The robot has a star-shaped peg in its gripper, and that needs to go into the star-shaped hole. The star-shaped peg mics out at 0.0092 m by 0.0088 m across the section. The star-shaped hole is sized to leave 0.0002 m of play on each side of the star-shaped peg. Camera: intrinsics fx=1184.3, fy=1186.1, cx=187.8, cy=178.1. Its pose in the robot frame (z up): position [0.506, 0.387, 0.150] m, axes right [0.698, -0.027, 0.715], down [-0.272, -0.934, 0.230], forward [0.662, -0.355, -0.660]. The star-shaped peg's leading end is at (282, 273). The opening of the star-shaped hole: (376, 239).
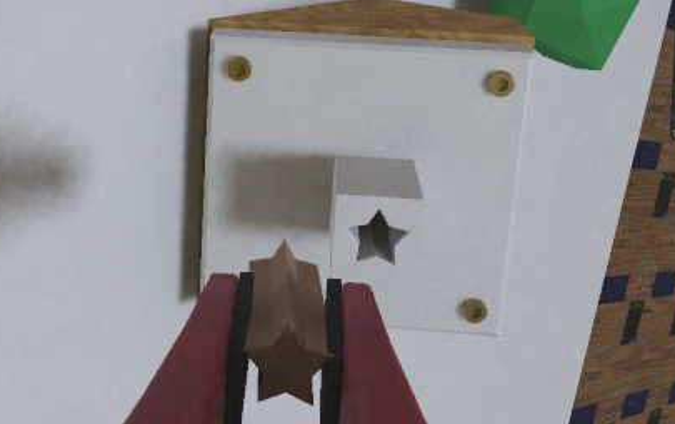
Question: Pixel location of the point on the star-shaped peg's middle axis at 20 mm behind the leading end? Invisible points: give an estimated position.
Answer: (284, 309)
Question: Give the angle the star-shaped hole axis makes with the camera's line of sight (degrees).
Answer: 20
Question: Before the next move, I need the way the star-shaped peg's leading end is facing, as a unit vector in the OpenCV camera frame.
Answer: [0.07, -0.14, 0.99]
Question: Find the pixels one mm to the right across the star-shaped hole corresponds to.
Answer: 6.2
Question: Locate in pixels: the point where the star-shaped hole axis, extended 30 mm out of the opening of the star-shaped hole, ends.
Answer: (386, 311)
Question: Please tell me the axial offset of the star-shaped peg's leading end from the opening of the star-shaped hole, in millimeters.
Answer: 33.1
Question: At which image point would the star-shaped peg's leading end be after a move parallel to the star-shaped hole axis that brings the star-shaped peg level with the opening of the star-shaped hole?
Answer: (288, 199)
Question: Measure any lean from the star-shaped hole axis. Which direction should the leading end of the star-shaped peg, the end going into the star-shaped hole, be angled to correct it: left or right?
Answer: right
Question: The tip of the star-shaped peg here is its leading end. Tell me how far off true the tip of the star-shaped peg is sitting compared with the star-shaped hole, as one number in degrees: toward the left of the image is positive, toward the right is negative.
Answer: 3°
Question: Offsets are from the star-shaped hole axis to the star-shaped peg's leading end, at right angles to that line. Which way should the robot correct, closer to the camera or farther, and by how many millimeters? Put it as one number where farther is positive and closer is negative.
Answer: +7.3 mm
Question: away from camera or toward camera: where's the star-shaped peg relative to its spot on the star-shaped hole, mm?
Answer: toward camera, 7.3 mm
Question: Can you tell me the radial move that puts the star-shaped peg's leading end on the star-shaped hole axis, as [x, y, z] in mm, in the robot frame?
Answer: [8.6, -6.7, 11.6]
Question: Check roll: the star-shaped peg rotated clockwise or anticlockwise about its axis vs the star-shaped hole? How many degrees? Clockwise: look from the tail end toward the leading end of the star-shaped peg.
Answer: 0°
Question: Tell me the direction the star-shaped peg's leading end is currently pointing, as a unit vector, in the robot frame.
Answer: [0.74, -0.22, -0.64]
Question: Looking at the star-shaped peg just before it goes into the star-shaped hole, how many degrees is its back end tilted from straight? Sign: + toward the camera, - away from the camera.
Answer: +9°
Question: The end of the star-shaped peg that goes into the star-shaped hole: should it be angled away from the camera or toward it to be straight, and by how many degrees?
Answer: Toward the camera, 9°
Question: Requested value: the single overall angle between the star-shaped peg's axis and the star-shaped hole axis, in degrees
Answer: 9
